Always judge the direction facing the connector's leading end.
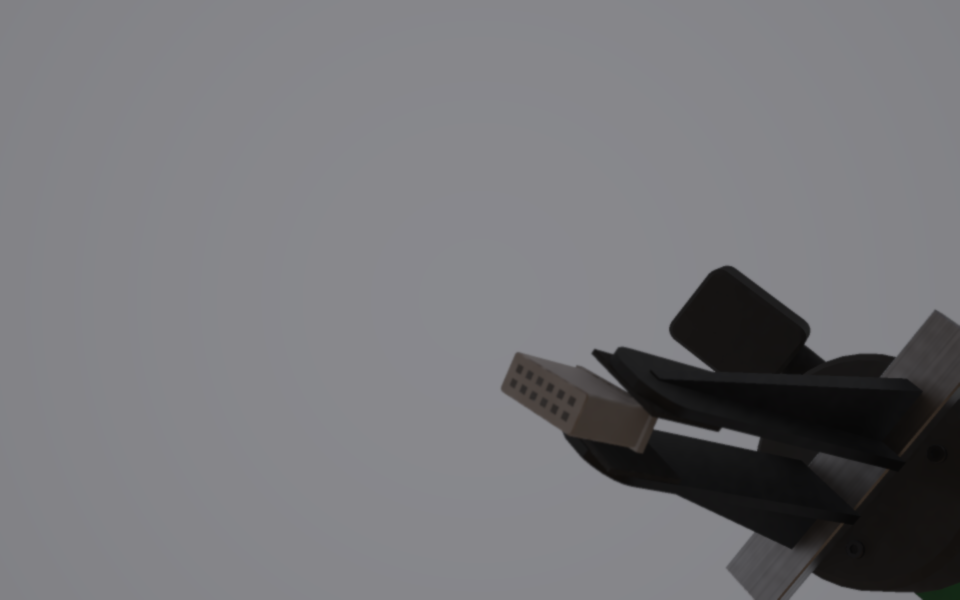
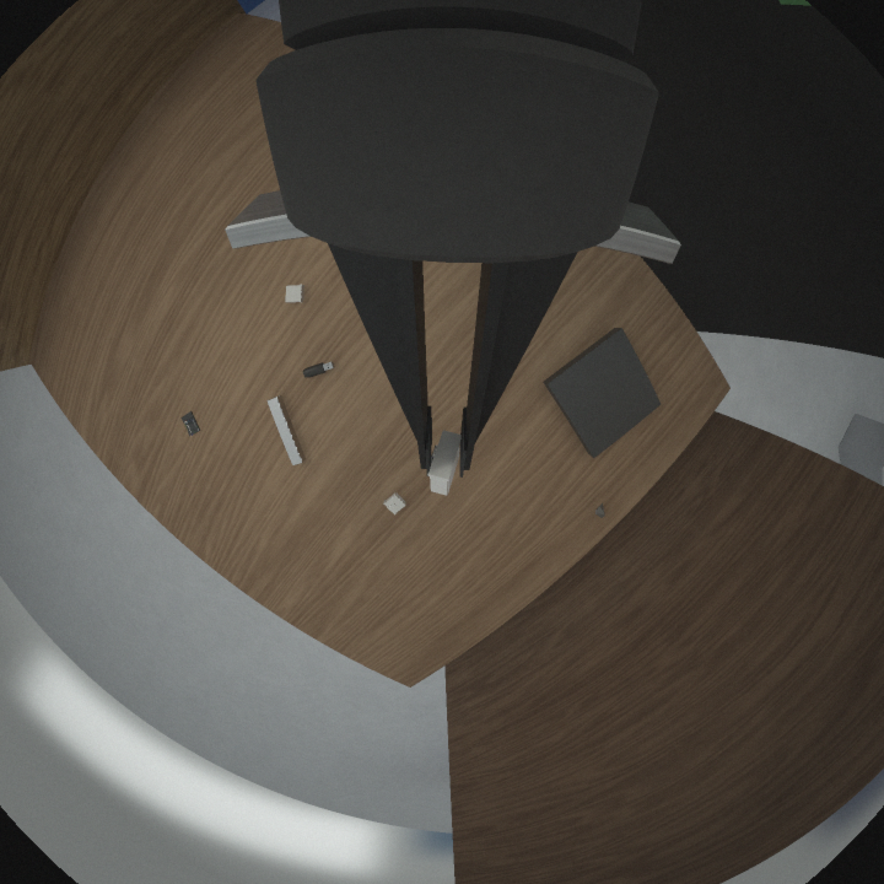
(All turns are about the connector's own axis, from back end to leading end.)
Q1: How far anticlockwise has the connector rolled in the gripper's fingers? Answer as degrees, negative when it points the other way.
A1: 14
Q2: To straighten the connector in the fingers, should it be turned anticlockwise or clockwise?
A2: clockwise
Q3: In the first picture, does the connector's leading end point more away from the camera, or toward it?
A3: toward
